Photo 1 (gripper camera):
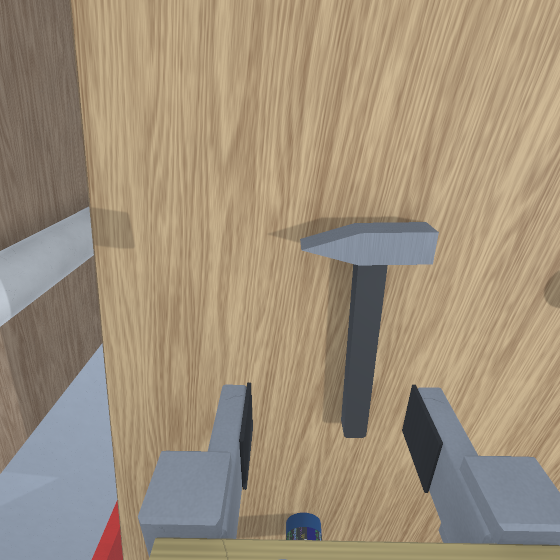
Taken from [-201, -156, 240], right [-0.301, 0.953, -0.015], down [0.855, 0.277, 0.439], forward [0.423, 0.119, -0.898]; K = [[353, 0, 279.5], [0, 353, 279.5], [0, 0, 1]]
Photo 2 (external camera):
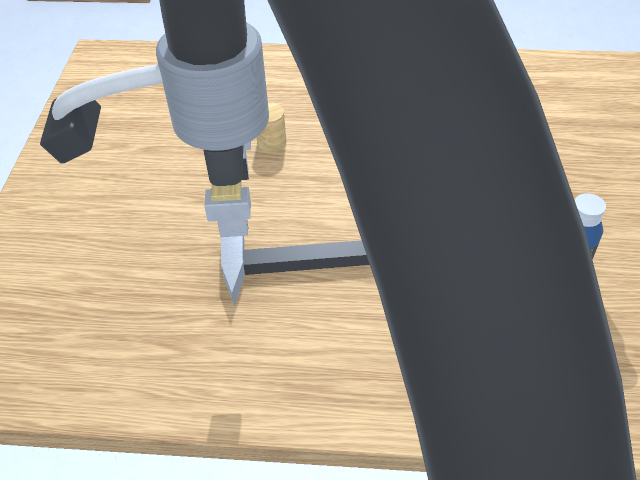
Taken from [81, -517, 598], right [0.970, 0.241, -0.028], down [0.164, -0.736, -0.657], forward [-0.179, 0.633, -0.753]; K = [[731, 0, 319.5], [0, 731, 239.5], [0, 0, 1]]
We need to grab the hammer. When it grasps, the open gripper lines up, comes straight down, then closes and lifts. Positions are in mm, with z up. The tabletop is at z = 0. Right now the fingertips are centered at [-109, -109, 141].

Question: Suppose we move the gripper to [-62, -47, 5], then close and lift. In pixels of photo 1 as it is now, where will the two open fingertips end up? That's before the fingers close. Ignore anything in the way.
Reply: [325, 336] and [398, 337]

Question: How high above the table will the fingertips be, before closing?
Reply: 5 mm

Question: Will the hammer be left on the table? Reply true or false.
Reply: false

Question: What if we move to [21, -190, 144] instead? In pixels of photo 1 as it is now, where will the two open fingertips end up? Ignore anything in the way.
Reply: [24, 556] and [140, 558]

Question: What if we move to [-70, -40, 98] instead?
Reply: [359, 424] and [464, 426]

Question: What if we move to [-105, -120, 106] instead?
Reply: [233, 350] and [357, 351]

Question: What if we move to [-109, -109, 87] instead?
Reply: [261, 326] and [374, 327]
